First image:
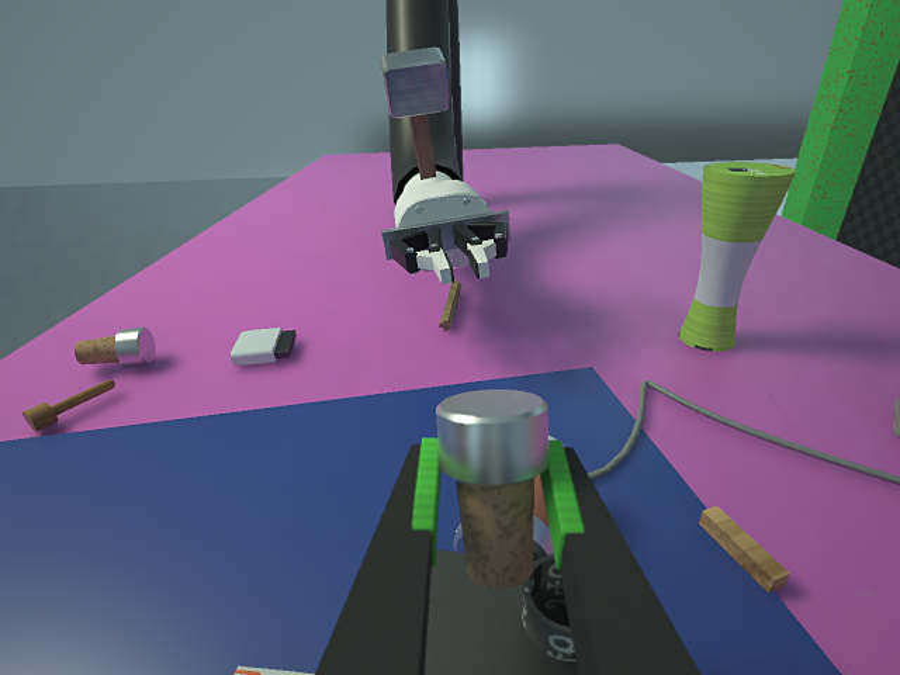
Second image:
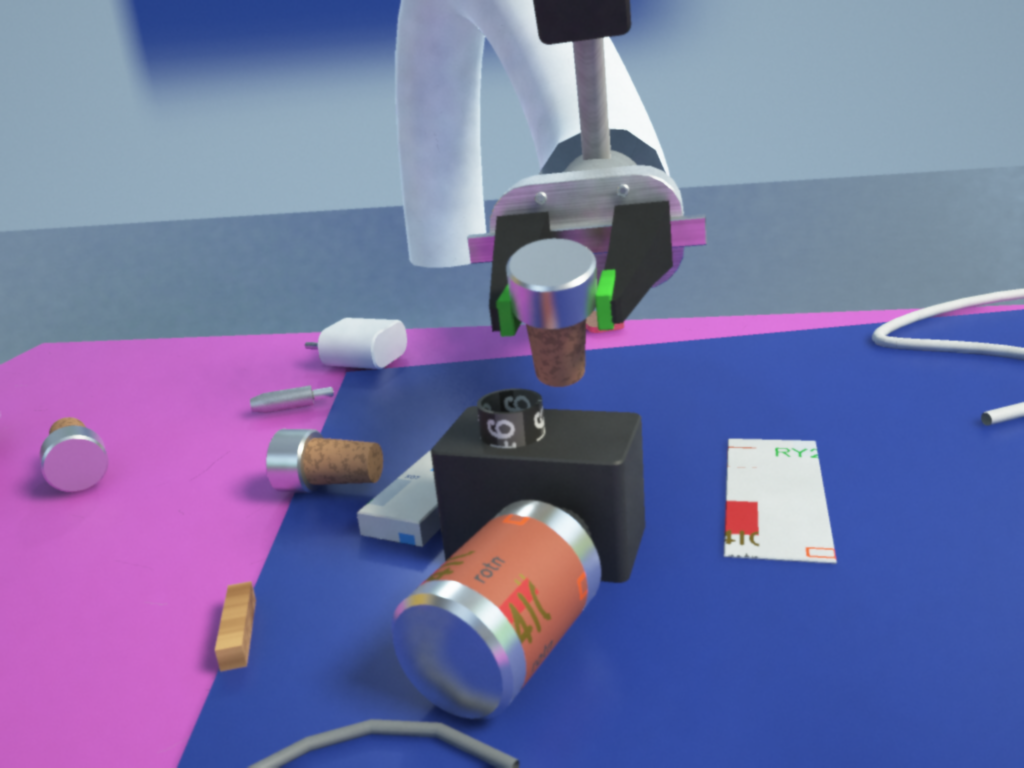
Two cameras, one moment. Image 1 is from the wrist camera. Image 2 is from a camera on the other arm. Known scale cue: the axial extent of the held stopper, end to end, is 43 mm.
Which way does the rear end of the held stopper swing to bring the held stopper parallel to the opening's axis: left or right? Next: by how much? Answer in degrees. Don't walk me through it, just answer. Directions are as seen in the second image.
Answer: 1° right
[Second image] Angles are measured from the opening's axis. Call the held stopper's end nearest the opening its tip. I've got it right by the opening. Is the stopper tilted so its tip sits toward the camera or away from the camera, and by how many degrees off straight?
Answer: Tip away from the camera, 21°
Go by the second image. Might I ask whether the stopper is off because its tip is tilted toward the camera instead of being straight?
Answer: No
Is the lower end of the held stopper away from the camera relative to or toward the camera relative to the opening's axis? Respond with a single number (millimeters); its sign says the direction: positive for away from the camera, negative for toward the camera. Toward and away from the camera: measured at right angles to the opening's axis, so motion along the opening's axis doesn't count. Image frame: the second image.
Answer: -2
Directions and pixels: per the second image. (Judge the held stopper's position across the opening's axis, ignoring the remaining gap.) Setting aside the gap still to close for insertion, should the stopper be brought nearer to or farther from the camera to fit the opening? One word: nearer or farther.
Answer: farther
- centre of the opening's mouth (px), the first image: [566, 590]
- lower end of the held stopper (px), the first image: [499, 568]
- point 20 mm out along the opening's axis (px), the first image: [573, 538]
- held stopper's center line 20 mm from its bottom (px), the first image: [495, 493]
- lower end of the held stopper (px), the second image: [560, 370]
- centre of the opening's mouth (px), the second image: [509, 400]
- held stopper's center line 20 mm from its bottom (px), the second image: [556, 322]
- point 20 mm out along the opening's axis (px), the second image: [504, 344]
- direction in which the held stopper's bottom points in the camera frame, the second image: [0.10, 0.74, 0.67]
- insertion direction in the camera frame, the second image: [0.09, 0.93, 0.36]
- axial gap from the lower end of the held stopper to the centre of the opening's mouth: 10 mm
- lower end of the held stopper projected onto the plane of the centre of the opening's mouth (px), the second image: [562, 398]
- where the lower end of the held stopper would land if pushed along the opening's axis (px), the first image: [498, 593]
